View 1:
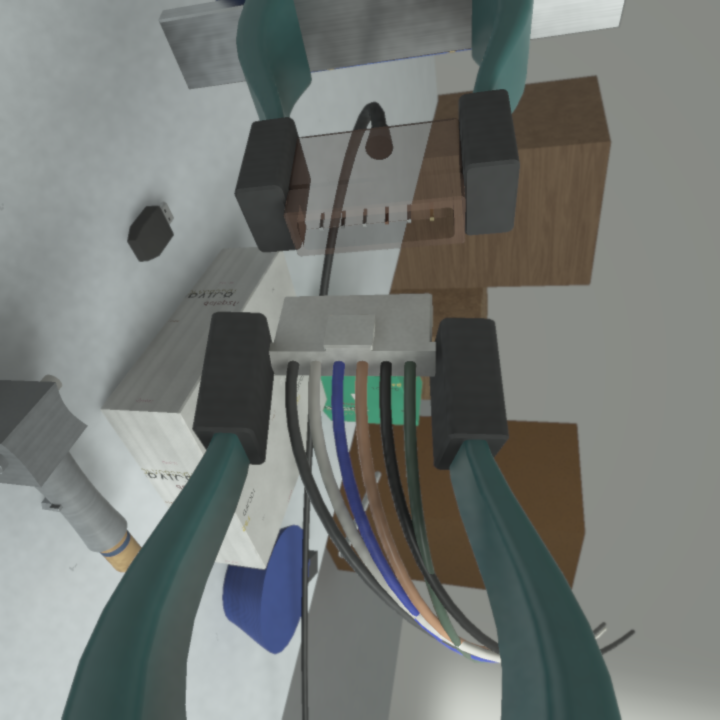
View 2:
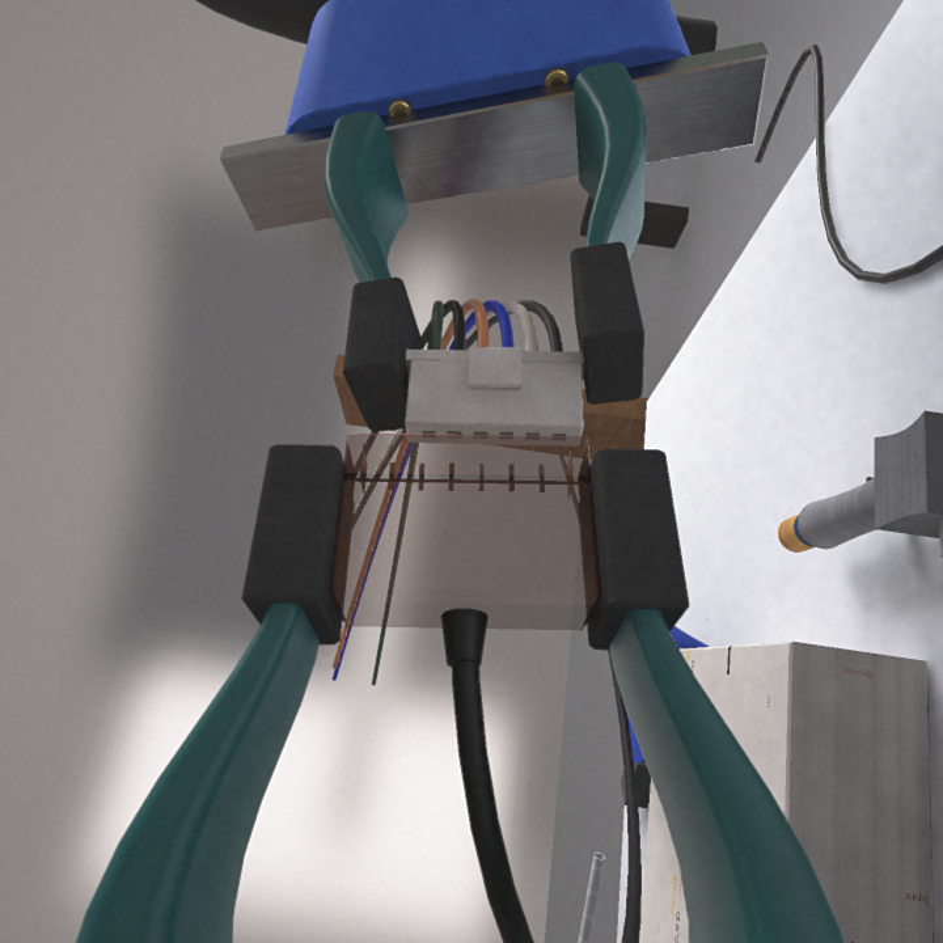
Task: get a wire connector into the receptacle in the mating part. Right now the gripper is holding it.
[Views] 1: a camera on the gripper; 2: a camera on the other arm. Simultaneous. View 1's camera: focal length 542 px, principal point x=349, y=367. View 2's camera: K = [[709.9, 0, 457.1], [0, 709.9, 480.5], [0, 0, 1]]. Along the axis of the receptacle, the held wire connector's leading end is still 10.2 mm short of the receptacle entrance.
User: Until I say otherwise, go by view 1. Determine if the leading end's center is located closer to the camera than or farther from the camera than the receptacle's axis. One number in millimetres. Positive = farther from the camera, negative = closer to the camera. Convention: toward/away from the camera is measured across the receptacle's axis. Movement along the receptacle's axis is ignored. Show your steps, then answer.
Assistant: View 1: leading end at x=358, y=306, receptacle at x=375, y=229
View 2: leading end at x=493, y=435, receptacle at x=466, y=455
Let g be the gap along the axis, d the offset away from view 1's camera, and s the offset to the right in view 1
s ≈ -2.4 mm
In view 1 it looks 14.4 mm out along the axis: 0.69 g + 0.72 d + 0.01 s = 14.4
In view 2 it looks 3.3 mm out along the axis: 0.84 g - 0.53 d - 0.1 s = 3.3
Solving: g = 10.1 mm, d = 10.3 mm
So: 10.3

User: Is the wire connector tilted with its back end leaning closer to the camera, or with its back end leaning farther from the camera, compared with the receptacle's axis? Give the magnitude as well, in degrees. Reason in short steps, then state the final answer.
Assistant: Leading end at x=358, y=306
10 mm back along its center line: x=353, y=346
If it were straight, that would be at x=355, y=349
The difference has a component of 2.7 px closer to the camera
At about 3.05 px/mm, that's 2.7 / 3.05 = 0.9 mm
Its back end leans asin(0.9 / 10) = 5° that way, so its leading end points farther from the camera
So: 5 deg closer

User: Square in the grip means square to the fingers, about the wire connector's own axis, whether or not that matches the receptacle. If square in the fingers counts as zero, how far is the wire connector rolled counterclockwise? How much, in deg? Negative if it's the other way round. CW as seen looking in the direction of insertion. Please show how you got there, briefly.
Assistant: Across its leading end, its midline runs from x=287, y=307 to x=432, y=305
Square in the fingers, that would run from x=286, y=300 to x=431, y=312
So it's rolled about 8° counterclockwise
So: 8

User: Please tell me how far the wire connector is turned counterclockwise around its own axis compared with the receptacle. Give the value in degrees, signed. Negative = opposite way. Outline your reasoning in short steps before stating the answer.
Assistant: Across its leading end, its midline runs from x=287, y=307 to x=432, y=305
Matched to the receptacle, that would run from x=288, y=309 to x=432, y=303
So it's rolled about 2° clockwise
So: -2

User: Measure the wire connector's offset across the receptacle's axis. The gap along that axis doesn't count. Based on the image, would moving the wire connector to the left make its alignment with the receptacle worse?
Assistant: Yes

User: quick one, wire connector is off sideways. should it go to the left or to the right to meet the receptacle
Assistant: to the right
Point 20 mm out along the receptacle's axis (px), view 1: x=371, y=315
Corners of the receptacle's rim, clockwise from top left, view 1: x=295, y=221, x=454, y=206, x=454, y=237, x=305, y=250
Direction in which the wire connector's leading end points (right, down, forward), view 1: [0.10, -0.80, 0.60]
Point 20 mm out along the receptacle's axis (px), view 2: x=468, y=348
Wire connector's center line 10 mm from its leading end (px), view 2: x=495, y=383
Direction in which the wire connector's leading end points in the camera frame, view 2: [-0.05, 0.90, -0.43]
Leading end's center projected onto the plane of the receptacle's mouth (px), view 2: x=493, y=490
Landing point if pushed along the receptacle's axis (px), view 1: x=360, y=266
